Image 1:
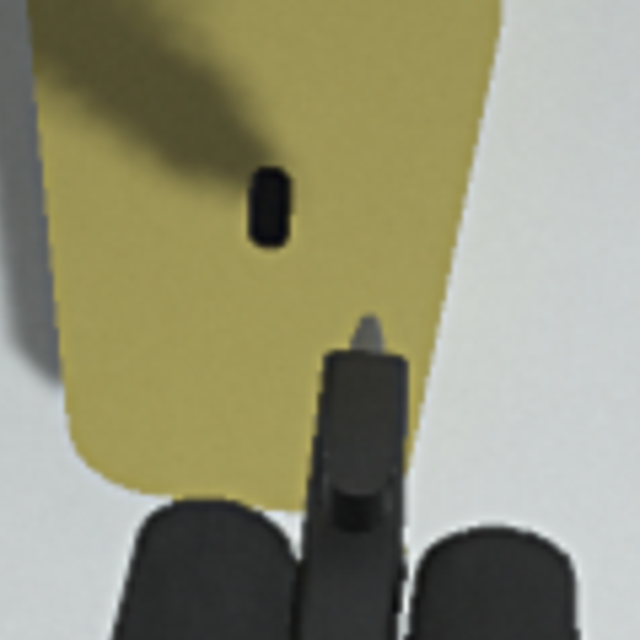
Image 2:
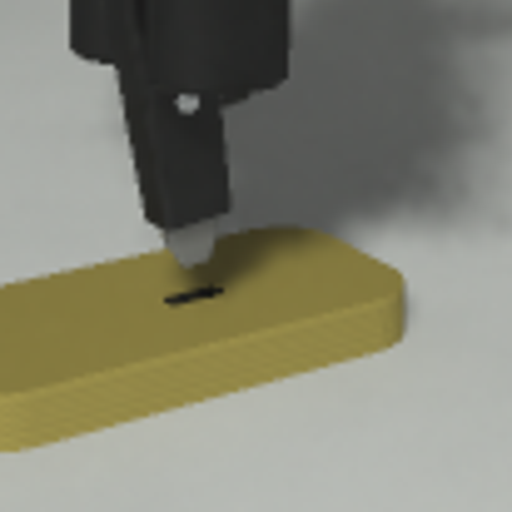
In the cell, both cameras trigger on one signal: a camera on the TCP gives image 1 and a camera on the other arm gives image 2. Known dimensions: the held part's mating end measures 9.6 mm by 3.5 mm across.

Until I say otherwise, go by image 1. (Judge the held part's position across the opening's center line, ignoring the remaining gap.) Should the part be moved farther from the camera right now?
No

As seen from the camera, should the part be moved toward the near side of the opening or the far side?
near

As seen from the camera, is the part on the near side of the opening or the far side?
far

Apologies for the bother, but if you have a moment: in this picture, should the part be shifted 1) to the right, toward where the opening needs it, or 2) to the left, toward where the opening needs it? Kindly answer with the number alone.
2

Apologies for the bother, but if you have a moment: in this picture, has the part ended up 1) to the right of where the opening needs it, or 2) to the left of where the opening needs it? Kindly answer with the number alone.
1

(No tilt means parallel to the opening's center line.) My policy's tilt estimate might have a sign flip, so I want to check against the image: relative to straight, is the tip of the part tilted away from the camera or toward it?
The tip is tilted toward the camera.
